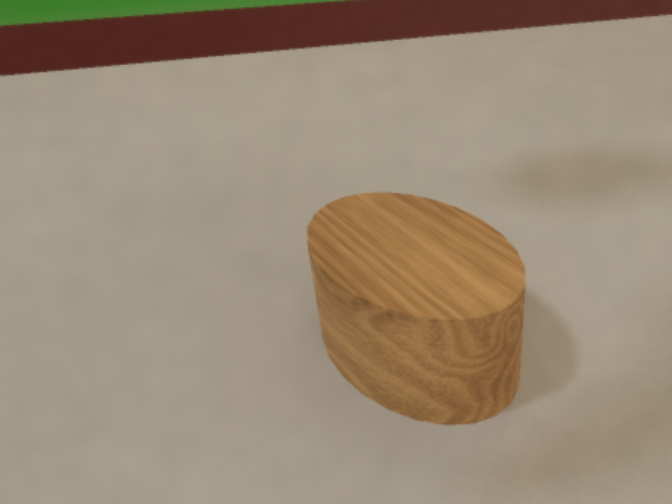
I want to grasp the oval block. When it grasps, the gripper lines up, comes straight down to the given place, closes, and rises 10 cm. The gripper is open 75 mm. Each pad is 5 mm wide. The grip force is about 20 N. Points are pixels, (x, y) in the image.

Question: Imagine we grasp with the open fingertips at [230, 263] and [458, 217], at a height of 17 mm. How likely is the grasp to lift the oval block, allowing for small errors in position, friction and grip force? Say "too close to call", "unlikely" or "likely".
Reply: unlikely
